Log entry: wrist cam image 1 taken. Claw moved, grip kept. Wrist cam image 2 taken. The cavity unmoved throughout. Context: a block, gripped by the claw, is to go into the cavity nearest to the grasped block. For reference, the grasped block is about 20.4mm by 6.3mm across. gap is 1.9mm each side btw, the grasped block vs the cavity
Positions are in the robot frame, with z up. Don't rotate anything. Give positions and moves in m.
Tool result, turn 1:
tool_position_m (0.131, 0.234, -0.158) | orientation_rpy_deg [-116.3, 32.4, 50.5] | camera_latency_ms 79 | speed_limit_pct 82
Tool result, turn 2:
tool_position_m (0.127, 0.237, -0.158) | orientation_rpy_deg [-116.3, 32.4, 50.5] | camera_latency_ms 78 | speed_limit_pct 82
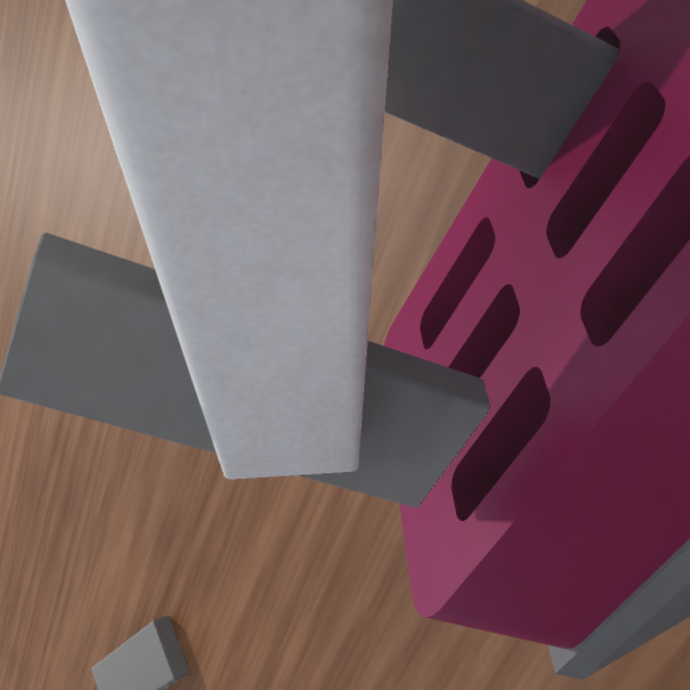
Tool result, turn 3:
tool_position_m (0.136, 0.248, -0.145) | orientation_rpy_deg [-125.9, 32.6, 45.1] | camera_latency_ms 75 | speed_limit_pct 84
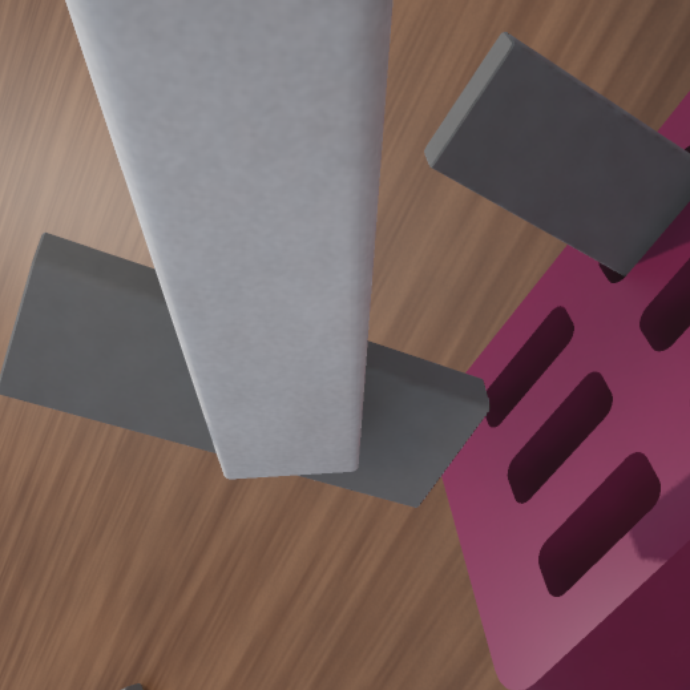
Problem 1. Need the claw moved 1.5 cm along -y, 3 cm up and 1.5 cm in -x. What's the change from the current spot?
(-0.015, -0.015, 0.030)

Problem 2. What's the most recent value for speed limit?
84%

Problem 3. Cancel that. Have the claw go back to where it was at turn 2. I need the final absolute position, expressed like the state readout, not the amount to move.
(0.127, 0.237, -0.158)
